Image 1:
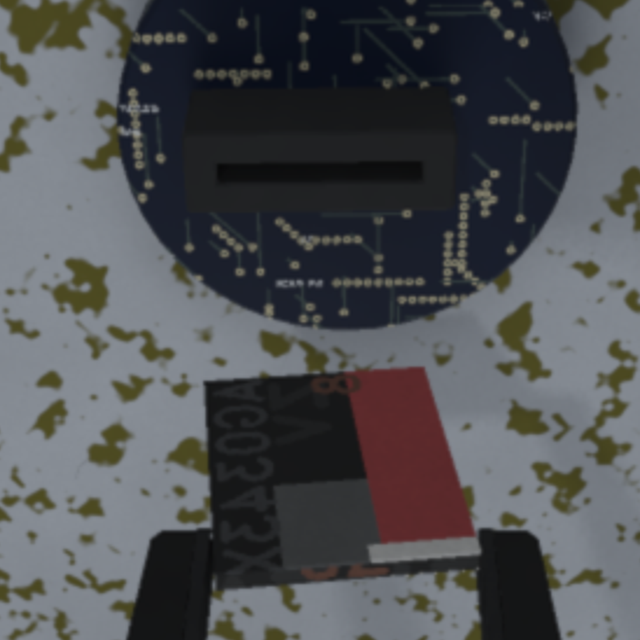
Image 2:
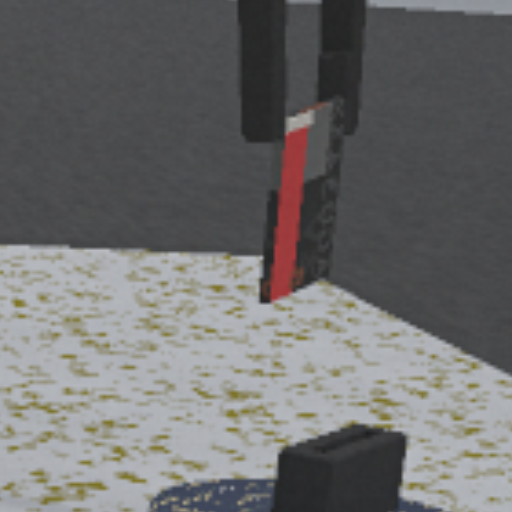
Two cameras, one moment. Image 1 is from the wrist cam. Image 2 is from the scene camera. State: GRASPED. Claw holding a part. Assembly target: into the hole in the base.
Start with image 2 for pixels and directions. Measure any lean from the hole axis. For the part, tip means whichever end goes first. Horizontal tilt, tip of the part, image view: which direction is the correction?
Left

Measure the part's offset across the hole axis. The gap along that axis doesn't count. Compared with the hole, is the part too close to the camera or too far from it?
Too far

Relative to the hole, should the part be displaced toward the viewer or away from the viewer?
Toward the viewer

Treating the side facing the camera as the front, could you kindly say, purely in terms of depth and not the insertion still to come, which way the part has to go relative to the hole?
Toward the front

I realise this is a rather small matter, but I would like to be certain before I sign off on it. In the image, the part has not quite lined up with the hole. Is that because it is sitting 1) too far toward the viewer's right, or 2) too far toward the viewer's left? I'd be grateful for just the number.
2

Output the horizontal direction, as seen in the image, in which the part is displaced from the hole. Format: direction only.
left

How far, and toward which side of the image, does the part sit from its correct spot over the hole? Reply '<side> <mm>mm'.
left 12.0mm

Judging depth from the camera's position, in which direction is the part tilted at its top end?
Toward the camera's position
